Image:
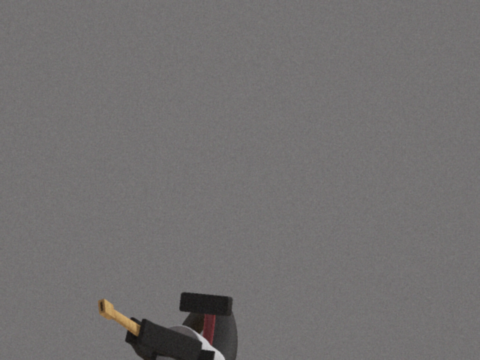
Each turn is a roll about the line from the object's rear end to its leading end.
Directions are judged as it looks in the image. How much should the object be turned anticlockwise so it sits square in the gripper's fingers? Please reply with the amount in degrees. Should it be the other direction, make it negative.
-23
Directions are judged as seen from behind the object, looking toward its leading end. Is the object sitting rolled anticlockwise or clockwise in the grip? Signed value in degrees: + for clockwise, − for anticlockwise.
23
